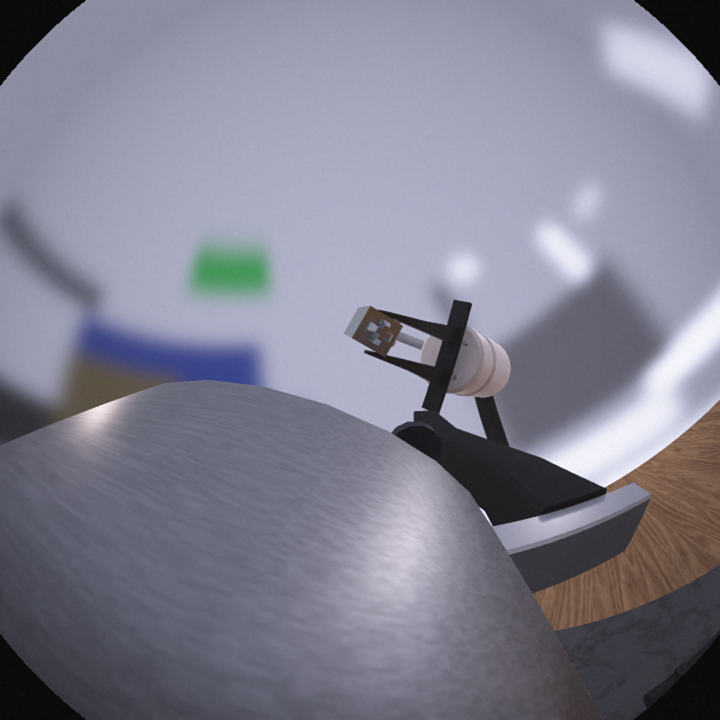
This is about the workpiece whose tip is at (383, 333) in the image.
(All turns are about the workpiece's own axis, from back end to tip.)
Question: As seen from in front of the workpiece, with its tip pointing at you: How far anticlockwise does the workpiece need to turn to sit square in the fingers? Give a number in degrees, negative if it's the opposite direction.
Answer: +13.7
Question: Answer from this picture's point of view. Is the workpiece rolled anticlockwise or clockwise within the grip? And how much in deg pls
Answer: clockwise, 13.7 degrees
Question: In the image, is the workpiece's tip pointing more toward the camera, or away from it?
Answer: toward
